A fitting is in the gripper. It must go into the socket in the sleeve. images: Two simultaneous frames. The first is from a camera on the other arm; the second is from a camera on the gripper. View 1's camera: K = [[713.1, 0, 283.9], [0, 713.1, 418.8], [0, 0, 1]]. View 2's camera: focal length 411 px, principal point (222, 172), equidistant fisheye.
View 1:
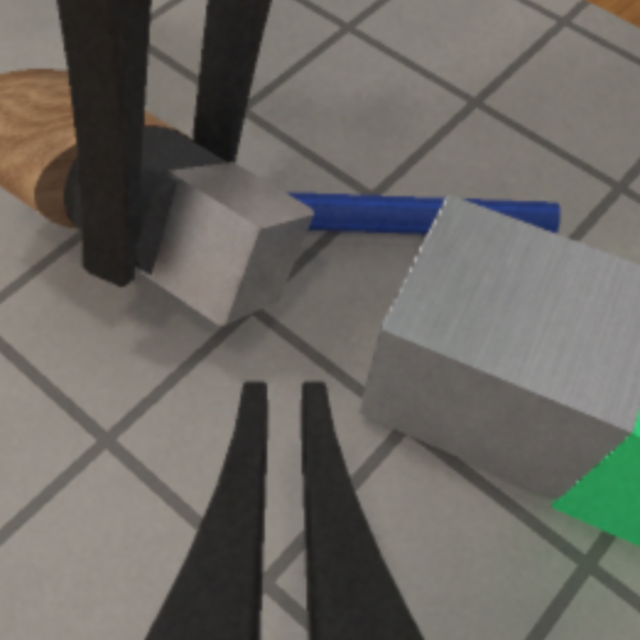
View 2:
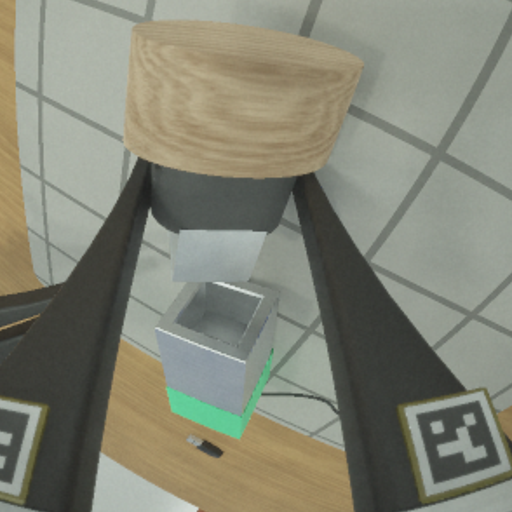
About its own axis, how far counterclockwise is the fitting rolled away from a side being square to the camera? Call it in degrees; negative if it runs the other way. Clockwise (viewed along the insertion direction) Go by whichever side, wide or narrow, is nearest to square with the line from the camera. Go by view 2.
17
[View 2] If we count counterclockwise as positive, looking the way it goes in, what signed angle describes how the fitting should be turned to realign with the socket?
-33°
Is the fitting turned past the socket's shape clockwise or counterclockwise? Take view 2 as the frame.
counterclockwise
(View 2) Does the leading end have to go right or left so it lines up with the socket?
right
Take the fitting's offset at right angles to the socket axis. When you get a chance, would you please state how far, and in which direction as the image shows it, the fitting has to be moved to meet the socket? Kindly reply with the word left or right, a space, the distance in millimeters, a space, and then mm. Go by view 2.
right 5 mm
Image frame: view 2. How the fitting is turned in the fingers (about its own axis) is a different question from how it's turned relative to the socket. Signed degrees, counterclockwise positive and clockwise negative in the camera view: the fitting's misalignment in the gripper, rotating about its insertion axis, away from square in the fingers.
9°
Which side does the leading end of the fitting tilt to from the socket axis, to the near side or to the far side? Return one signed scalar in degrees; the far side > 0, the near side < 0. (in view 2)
5
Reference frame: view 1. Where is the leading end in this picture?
(270, 268)
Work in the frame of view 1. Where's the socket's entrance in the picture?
(400, 310)
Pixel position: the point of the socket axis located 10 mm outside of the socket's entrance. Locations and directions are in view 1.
(359, 293)
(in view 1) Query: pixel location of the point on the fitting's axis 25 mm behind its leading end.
(186, 215)
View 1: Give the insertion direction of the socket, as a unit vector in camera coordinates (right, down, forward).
[0.90, 0.40, -0.18]
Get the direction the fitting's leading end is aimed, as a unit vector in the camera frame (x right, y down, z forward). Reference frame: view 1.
[0.79, 0.55, -0.25]
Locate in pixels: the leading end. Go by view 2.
(205, 254)
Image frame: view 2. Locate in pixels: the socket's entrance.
(219, 309)
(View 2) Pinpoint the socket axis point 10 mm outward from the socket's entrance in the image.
(219, 293)
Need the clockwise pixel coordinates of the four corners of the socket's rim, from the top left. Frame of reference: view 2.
(204, 278), (261, 297), (237, 344), (175, 321)
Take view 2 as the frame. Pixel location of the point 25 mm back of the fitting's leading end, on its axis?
(218, 199)
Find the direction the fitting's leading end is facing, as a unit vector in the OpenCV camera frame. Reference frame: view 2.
[-0.18, 0.78, 0.59]
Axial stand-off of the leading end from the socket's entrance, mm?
30 mm
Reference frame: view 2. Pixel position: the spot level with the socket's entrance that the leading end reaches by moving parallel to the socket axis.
(207, 309)
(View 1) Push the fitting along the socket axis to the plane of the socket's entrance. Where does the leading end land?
(394, 319)
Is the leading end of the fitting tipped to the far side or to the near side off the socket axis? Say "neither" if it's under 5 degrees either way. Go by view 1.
near side
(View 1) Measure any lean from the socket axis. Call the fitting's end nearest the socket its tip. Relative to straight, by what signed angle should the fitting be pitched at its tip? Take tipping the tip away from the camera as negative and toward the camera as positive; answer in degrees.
-7°
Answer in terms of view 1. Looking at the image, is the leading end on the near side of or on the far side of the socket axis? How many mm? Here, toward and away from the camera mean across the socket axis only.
4 mm to the near side
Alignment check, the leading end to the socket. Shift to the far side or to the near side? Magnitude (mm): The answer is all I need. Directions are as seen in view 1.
4 mm to the far side
